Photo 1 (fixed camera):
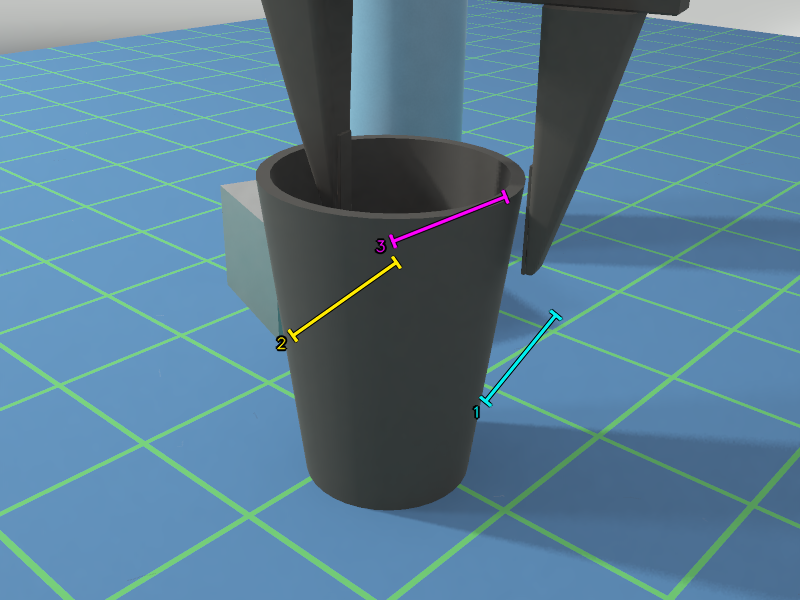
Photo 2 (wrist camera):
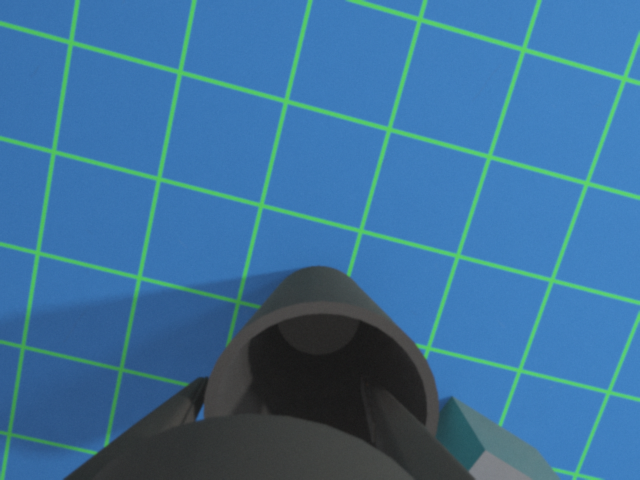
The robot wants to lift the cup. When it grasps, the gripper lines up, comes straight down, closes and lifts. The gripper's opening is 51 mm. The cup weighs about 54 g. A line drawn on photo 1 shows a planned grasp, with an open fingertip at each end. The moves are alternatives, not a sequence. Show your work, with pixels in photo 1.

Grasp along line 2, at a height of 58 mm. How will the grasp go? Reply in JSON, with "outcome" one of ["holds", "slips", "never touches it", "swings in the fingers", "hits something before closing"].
Open fingertips: (292, 335) and (396, 262)
Way in: clear.
The fingers overlap it by 31 mm from their tips.
Width at the pads: 5 mm
Once gripped, the pads press on it head-on.
Weight: about 54 g
Center of mass: (388, 331), 31 mm horizontally from the middle of where it's gripped
The pads can hold that.
Answer: {"outcome": "holds"}

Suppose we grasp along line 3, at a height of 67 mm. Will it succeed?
Open fingertips: (393, 241) and (505, 196)
Way in: clear.
The fingers overlap it by 21 mm from their tips.
Width at the pads: 5 mm
Once gripped, the pads press on it about 5° from head-on.
Weight: about 54 g
Center of mass: (388, 331), 31 mm horizontally from the middle of where it's gripped
The pads can hold that.
Answer: Yes
